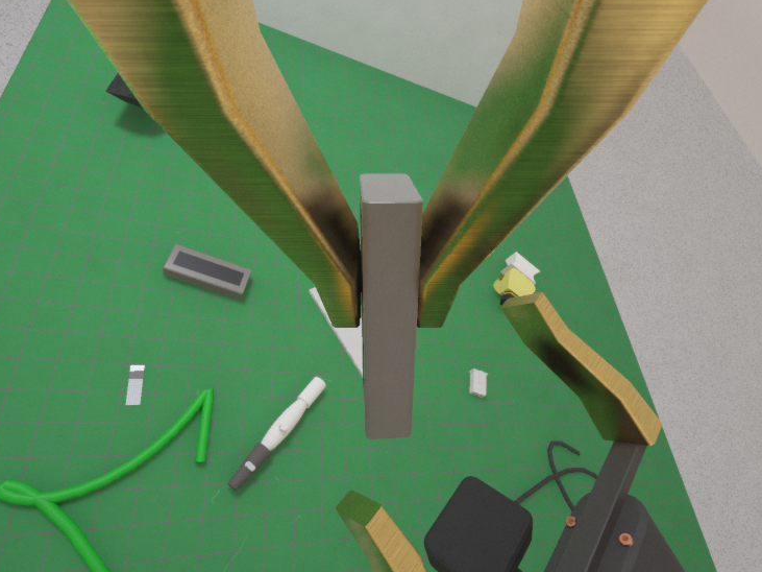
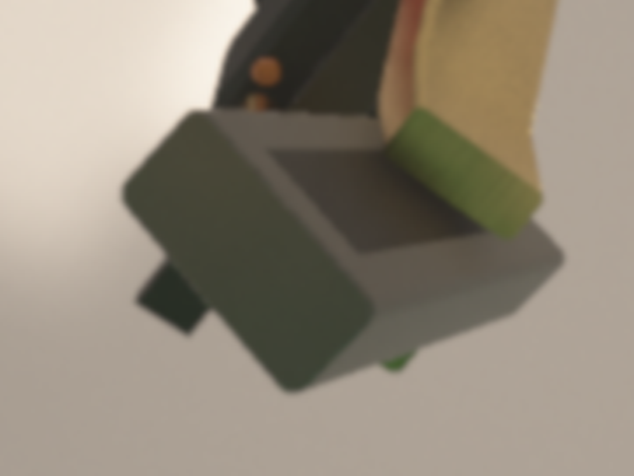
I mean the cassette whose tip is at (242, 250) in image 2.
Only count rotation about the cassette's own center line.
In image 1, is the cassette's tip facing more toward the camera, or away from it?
Away

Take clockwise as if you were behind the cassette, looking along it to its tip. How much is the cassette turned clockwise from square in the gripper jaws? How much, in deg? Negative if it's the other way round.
-5

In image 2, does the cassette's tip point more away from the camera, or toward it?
Toward

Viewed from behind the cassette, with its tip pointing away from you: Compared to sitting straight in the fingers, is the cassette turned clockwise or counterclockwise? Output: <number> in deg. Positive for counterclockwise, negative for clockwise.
+5
